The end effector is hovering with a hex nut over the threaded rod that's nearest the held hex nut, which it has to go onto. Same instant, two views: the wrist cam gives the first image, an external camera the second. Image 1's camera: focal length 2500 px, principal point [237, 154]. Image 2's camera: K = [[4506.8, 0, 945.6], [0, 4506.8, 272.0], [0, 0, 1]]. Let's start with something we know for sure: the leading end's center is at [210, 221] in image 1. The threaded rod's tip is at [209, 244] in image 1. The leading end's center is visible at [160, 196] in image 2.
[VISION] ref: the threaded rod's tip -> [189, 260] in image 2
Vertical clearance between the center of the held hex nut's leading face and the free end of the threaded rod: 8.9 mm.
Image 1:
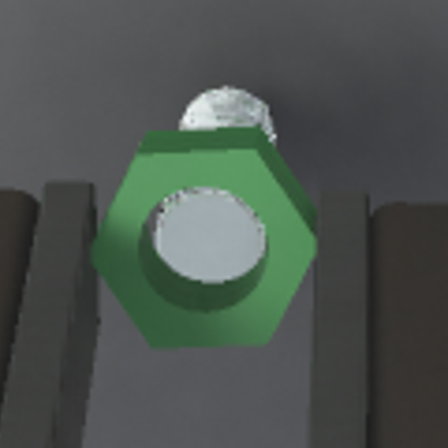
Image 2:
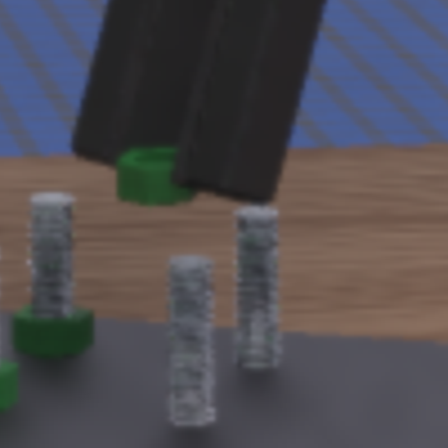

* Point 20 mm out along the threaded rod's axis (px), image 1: [185, 385]
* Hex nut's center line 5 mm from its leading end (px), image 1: [203, 249]
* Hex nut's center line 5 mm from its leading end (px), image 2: [159, 159]
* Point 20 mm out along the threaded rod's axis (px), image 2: [189, 108]
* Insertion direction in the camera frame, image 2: [-0.04, 0.97, 0.23]
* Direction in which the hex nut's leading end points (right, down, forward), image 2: [-0.01, 0.96, 0.28]
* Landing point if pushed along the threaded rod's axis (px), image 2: [160, 264]
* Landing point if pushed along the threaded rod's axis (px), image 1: [220, 168]

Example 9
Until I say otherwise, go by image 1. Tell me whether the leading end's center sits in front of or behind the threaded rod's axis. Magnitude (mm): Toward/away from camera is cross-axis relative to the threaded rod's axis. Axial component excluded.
4.3 mm in front

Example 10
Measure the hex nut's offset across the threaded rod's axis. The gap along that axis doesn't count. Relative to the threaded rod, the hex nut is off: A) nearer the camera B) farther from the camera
A

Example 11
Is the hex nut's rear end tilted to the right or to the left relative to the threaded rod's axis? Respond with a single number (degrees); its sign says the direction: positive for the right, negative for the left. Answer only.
-1

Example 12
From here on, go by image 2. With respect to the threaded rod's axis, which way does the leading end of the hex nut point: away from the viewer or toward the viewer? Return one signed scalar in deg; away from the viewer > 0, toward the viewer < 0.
3
